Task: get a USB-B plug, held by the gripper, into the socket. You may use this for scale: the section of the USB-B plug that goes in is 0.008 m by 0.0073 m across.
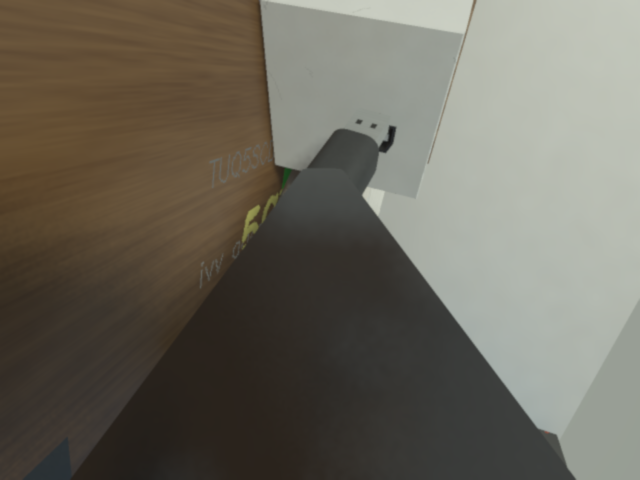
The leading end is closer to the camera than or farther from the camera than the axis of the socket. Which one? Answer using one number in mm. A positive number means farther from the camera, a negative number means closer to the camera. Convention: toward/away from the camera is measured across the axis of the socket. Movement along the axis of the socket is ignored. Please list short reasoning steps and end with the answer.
Leading end at (372, 124), socket at (375, 137)
Gap along the axis ≈ 8.5 mm
Pushed straight in, it lands at (380, 105)
Its miss has a component of 31.5 px closer to the camera
Scale that way ≈ 3.21 px/mm
Offset = 31.5 / 3.21 = 9.8 mm
So: -9.8
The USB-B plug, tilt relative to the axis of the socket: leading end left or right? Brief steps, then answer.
Leading end at (372, 124)
10 mm back along its center line: (357, 147)
If it were straight, that would be at (362, 150)
The difference has a component of 5.1 px left
At about 4.42 px/mm, that's 5.1 / 4.42 = 1.2 mm
Its back end leans asin(1.2 / 10) = 7° that way, so its leading end points right
So: Right
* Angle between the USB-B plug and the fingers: 24°
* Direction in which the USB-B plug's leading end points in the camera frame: [0.42, -0.69, 0.60]
